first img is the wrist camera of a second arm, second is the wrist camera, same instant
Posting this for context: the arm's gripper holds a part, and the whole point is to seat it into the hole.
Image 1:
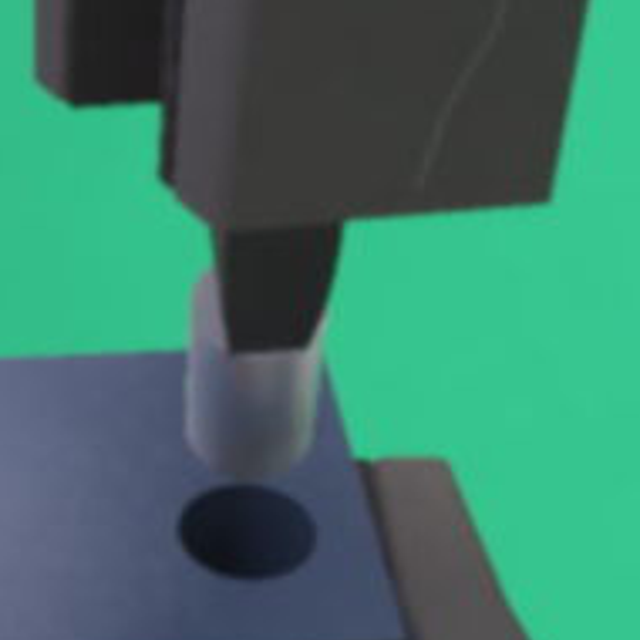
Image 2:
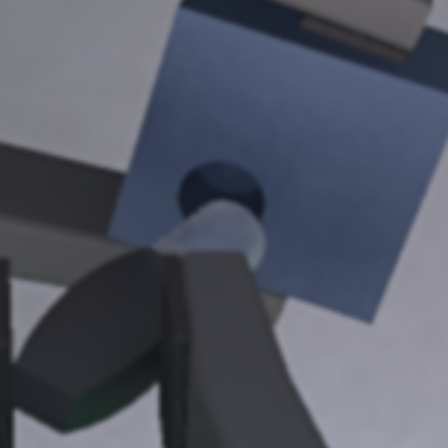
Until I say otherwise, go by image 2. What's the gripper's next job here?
Swing the part's tail end 16° right and 4° to the far side, pivoting on its tip. Shift the part 2.4 mm left. Then guide it straight in.
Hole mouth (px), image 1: (247, 530)
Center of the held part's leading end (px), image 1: (248, 429)
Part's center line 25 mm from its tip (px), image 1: (264, 245)
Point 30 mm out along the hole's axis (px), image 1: (270, 248)
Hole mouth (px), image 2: (220, 200)
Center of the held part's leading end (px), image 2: (228, 238)
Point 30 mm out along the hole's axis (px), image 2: (187, 310)
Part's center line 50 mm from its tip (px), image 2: (54, 385)
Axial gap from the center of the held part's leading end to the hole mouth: 9.5 mm
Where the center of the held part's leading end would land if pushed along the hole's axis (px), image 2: (237, 205)
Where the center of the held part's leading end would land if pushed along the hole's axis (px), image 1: (241, 511)
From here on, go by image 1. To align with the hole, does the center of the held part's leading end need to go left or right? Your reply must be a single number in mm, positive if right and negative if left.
0.6
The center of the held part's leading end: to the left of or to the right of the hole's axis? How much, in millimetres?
Left, 0.6 mm
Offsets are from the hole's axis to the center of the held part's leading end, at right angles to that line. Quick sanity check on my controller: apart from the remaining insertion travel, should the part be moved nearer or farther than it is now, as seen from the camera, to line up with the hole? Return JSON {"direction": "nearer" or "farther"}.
{"direction": "nearer"}
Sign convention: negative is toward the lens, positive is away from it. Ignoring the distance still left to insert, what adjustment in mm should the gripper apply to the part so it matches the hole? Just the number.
-2.3
